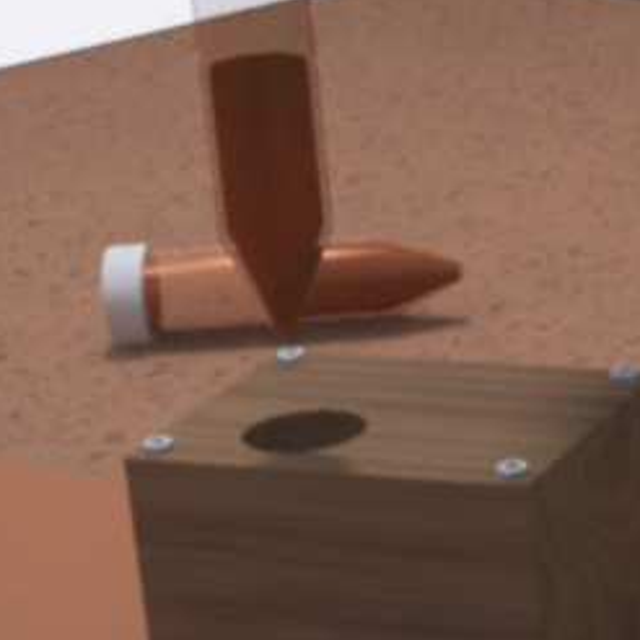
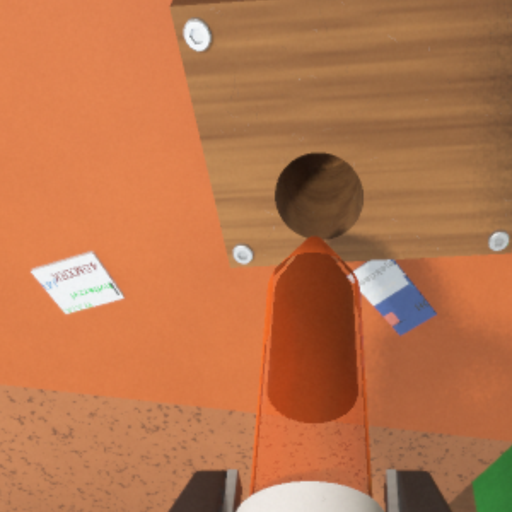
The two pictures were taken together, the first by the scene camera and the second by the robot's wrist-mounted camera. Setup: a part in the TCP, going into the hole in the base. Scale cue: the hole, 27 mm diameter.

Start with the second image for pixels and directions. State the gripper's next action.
It's lined up and straight, so guide it straight in.
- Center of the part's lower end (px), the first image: (286, 327)
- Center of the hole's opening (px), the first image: (304, 430)
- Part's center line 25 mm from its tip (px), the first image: (274, 213)
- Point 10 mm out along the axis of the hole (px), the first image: (299, 386)
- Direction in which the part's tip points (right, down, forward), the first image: [0.07, 0.95, 0.29]
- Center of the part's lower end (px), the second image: (314, 246)
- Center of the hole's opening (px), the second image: (319, 199)
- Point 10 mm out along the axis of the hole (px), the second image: (318, 217)
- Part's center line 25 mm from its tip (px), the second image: (313, 302)
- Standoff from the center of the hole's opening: 2.4 cm
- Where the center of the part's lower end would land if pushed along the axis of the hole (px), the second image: (316, 201)
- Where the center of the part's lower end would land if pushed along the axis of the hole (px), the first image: (298, 431)
